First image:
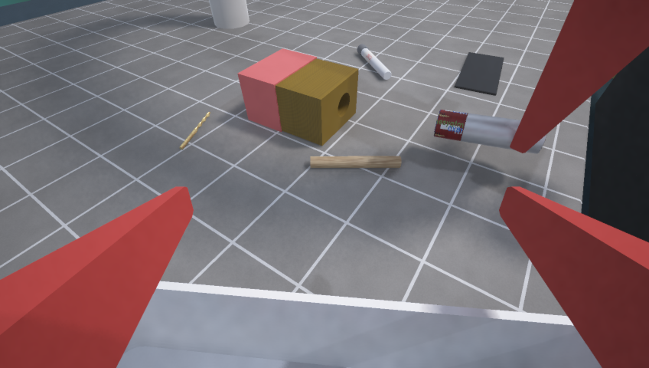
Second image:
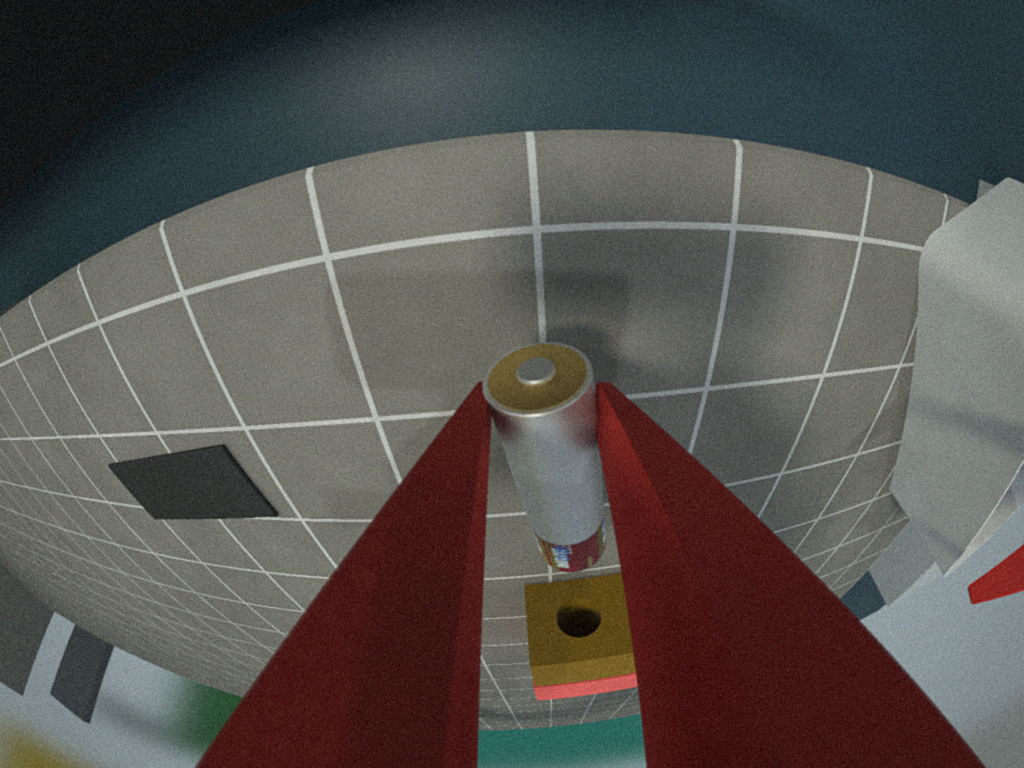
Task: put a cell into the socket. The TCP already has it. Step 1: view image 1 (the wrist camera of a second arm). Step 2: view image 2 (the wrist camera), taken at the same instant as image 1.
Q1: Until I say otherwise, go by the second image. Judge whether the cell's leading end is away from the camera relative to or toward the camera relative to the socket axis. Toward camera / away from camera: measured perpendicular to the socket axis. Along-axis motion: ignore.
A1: toward

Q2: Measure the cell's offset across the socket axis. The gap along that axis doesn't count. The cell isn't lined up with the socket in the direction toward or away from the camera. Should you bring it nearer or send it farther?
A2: Farther

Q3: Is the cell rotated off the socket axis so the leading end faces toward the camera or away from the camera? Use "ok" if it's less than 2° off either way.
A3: away

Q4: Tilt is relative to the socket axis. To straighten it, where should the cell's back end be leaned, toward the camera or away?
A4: It should be leaned away from the camera.

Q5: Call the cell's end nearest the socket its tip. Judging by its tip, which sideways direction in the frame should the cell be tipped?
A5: Left

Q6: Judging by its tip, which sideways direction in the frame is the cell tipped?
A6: Right
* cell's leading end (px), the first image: (436, 123)
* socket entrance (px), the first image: (343, 104)
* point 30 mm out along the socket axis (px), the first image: (374, 114)
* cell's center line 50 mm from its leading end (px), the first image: (509, 134)
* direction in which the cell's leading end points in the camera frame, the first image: [-0.89, -0.24, 0.38]
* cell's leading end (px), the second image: (572, 542)
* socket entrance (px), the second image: (579, 617)
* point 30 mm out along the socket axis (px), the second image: (580, 592)
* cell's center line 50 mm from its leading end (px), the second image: (551, 442)
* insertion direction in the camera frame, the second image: [0.10, 0.81, 0.58]
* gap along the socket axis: 80.6 mm
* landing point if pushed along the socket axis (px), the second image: (570, 629)
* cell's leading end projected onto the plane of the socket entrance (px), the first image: (346, 96)
